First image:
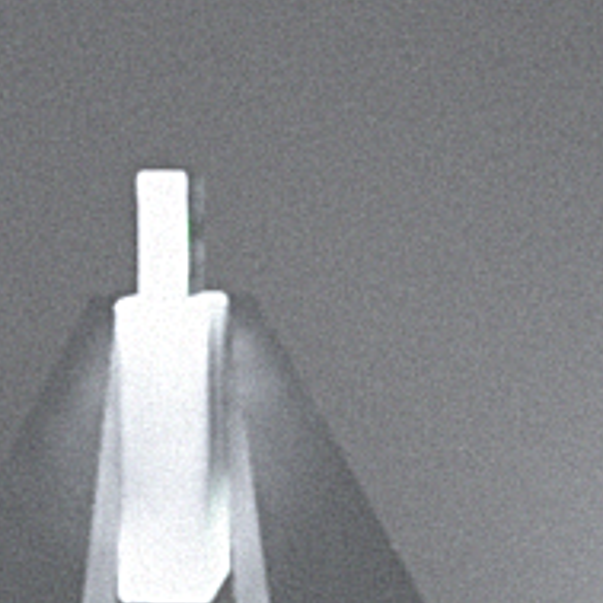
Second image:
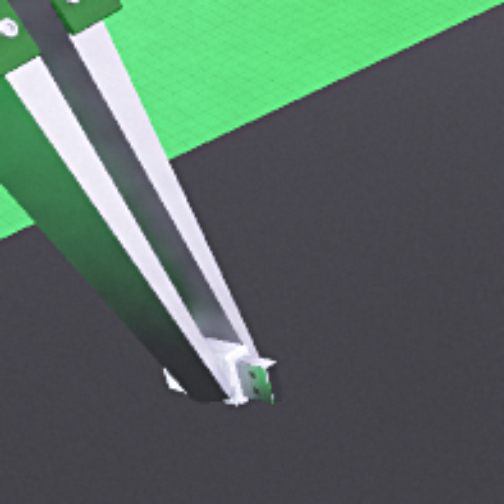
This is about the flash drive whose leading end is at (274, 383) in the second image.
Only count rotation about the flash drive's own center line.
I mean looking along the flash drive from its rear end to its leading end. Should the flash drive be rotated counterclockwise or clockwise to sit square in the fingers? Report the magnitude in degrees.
Clockwise, 9°
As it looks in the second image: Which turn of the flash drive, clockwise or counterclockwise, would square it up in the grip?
Counterclockwise
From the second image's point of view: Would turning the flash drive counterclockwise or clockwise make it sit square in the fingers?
Counterclockwise
